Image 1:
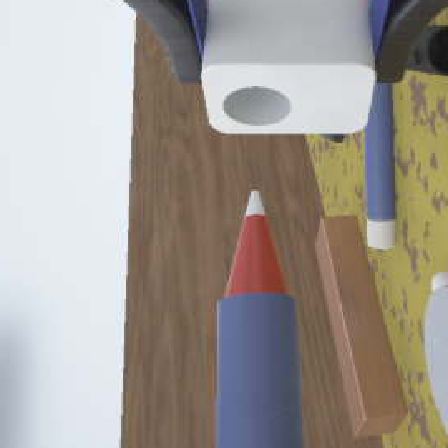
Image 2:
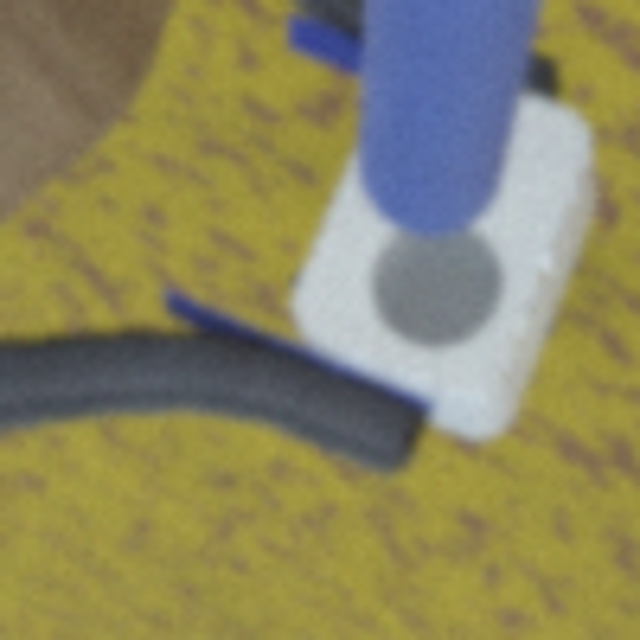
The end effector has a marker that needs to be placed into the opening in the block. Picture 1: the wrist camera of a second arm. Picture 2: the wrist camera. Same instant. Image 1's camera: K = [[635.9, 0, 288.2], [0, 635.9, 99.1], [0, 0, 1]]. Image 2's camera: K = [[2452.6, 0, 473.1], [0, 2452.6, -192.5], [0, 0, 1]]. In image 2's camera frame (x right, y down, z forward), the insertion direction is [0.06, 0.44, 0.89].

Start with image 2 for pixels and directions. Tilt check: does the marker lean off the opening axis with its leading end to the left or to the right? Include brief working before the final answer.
Leading end at [422, 228]
50 mm back along its center line: [444, 66]
If it were straight, that would be at [379, 68]
The difference has a component of 62.7 px to the right
At about 11.09 px/mm, that's 62.7 / 11.09 = 5.7 mm
Its rear end leans asin(5.7 / 50) = 7° that way, so its leading end points to the left
Answer: Left

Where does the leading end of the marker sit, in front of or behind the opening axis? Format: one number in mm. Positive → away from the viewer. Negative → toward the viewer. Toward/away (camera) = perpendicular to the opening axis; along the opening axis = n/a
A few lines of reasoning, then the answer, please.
Image 2: leading end at [422, 228], opening at [436, 282]
Image 1: leading end at [254, 192], opening at [257, 107]
Let g be the gap along the axis, d the offset away from image 2's camera, and s the offset to the right in image 2
s ≈ 0.0 mm
In image 2 it looks 6.0 mm out along the axis: 0.27 g + 0.96 d = 6.0
In image 1 it looks 17.3 mm out along the axis: 0.82 g - 0.37 d + 0.44 s = 17.3
Solving: g = 21.2 mm, d = 0.3 mm
Answer: 0.3

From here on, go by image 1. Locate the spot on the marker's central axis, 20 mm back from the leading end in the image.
[257, 292]

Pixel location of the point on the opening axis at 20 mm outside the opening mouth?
[254, 187]

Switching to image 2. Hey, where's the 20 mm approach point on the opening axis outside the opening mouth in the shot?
[423, 233]

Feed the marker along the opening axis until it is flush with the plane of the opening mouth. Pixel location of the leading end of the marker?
[436, 281]

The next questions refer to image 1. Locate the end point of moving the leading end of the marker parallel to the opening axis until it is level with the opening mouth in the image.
[257, 107]

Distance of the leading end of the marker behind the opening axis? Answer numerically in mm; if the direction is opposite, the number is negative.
-0.1
